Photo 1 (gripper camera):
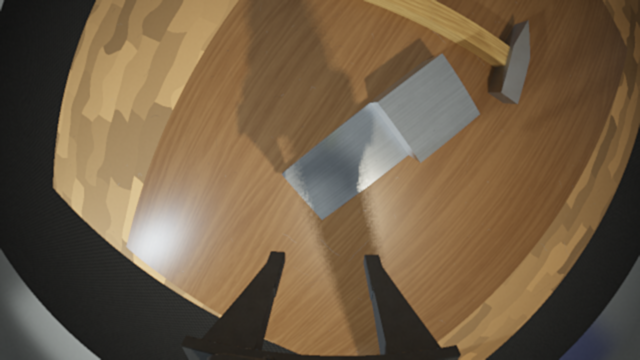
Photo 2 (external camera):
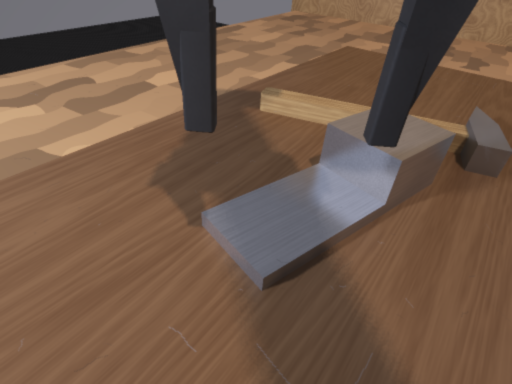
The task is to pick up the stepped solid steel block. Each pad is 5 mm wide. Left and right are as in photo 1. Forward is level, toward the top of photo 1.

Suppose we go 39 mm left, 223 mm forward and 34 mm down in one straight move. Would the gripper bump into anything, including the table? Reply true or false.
false
